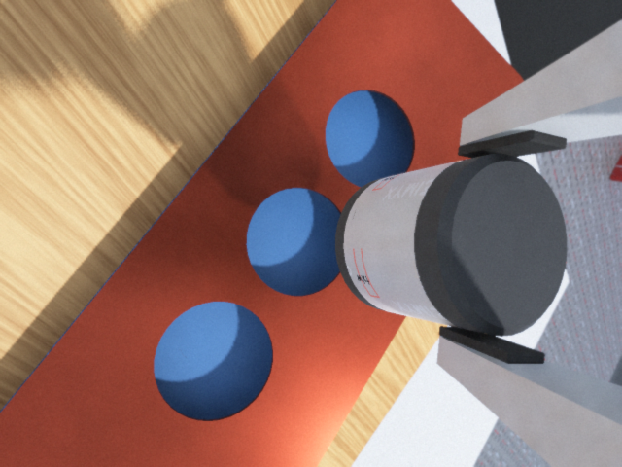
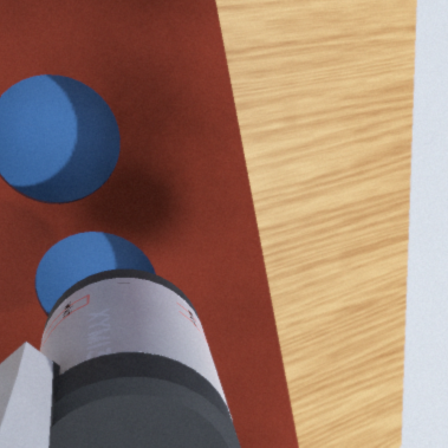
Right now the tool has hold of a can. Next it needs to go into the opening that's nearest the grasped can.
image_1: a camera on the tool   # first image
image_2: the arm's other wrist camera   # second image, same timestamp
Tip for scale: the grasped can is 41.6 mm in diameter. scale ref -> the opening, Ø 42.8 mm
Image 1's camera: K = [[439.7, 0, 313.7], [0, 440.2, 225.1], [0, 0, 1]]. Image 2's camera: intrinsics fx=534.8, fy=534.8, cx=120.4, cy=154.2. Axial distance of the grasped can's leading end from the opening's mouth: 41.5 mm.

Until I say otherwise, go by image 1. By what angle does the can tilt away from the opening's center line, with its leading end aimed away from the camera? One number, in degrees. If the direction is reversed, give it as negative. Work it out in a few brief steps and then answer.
If it were straight, the can would be seen about 30° from end-on
It's seen about 37° from end-on
Its rear end leans 37 - 30 = 7° further from the camera, so its leading end points nearer to the camera
=> -7

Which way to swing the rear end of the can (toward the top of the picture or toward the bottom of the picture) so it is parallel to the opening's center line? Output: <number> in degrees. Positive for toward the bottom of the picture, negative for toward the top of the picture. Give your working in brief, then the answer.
Leading end at (388, 243)
30 mm back along its center line: (458, 244)
If it were straight, that would be at (448, 243)
The difference has a component of 1.2 px toward the bottom of the picture
At about 3.91 px/mm, that's 1.2 / 3.91 = 0.3 mm
Its rear end leans asin(0.3 / 30) = 1° that way, so its leading end points toward the top of the picture
=> -1

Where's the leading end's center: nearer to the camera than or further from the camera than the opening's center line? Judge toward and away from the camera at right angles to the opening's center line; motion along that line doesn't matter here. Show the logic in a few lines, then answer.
Image 1: leading end at (388, 243), opening at (300, 241)
Image 2: leading end at (122, 337), opening at (96, 287)
Let g be the gap along the axis, d the offset away from image 1's camera, and s the offset downward in image 1
s ≈ 1.7 mm
In image 1 it looks 28.1 mm out along the axis: 0.32 g + 0.95 d - 0.01 s = 28.1
In image 2 it looks 11.6 mm out along the axis: 0.54 g - 0.74 d + 0.41 s = 11.6
Solving: g = 41.6 mm, d = 15.6 mm
=> Further
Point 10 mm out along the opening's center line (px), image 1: (308, 241)
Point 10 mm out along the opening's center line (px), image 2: (93, 304)
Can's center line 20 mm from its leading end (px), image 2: (125, 387)
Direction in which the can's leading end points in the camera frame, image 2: [-0.03, -0.24, 0.97]
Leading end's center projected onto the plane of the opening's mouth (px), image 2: (127, 259)
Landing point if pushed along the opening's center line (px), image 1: (336, 244)

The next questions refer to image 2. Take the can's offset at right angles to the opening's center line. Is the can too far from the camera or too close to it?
Too close to the camera, by 12.4 mm.
